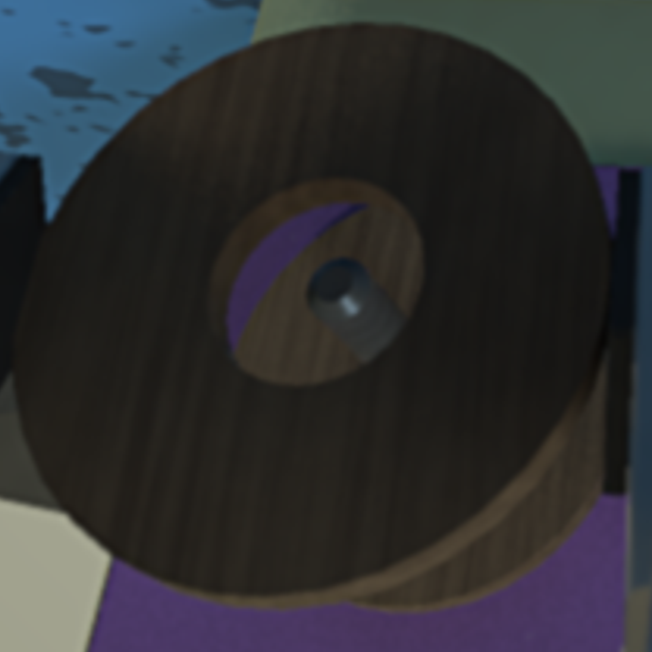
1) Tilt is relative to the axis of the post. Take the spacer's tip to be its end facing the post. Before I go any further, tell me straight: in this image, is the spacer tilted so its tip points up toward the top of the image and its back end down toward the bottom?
No
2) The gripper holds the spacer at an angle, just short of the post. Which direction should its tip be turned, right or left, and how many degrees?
Right, 2.0 degrees
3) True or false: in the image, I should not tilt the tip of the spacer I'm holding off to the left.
True
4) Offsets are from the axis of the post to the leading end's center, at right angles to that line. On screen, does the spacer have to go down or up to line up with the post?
Up
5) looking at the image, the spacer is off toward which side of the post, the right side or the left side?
the right side
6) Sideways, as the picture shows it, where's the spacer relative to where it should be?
Too far right
